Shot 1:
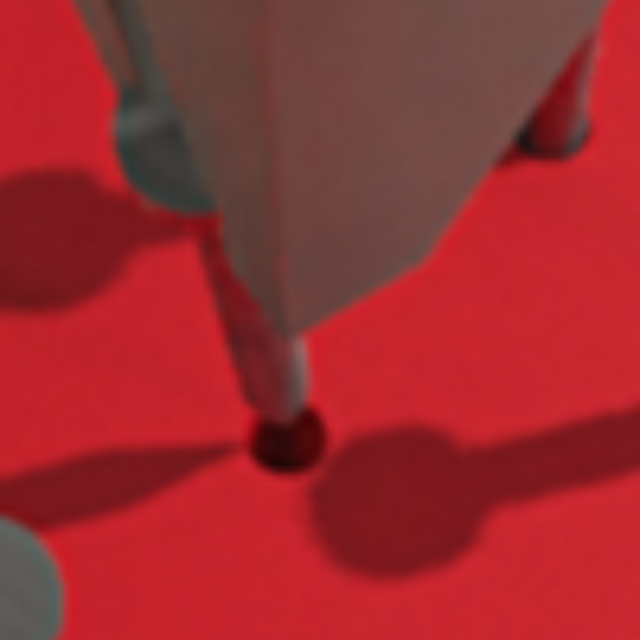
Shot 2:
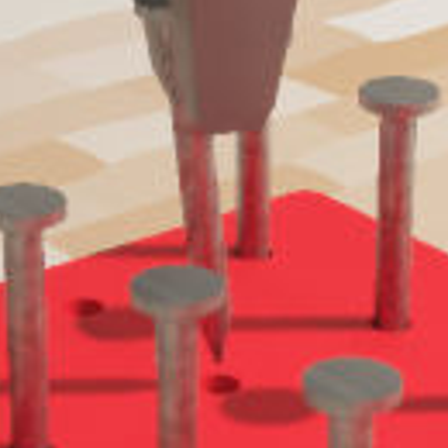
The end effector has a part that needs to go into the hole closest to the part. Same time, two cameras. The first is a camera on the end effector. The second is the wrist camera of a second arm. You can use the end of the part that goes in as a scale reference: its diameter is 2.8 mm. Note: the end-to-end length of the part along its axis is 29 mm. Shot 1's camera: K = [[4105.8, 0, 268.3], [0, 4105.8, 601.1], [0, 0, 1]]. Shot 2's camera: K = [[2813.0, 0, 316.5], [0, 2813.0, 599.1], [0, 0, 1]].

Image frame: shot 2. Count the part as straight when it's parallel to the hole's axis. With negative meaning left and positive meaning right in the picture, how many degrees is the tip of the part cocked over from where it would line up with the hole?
5.8°

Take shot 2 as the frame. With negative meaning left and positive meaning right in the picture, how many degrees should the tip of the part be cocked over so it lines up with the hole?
-5.8°

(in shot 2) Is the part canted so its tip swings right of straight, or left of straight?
Right
